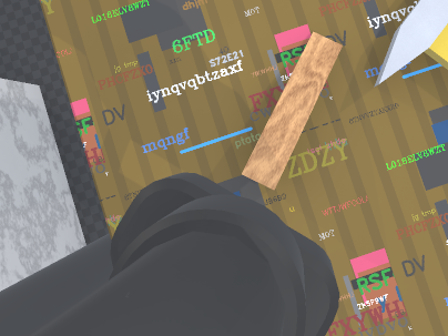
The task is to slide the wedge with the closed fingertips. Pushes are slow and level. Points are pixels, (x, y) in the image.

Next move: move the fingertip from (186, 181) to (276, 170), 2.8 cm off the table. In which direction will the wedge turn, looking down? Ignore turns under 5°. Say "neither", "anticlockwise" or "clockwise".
anticlockwise
